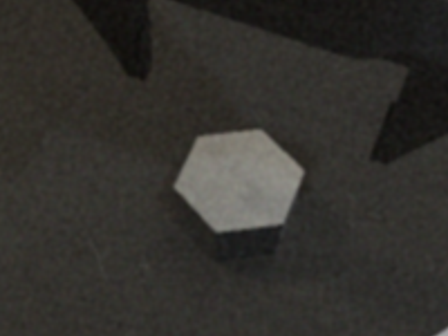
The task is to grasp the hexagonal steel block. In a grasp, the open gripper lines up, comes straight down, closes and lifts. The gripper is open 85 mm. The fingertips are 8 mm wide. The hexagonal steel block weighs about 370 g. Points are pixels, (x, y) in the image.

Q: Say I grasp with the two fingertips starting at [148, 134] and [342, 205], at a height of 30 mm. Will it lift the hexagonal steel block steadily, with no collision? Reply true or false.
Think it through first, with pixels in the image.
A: Way in: clear.
Between the pads: nothing. They close 5 mm short of it.
Answer: false
